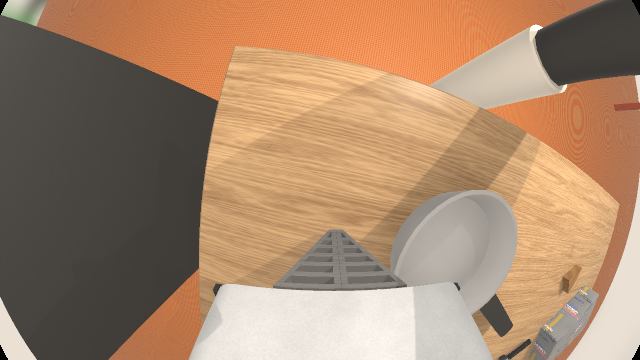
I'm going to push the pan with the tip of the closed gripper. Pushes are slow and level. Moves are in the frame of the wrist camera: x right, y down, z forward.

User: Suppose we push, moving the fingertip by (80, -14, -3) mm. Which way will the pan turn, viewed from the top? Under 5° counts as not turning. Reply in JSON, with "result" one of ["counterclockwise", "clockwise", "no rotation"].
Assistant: {"result": "clockwise"}
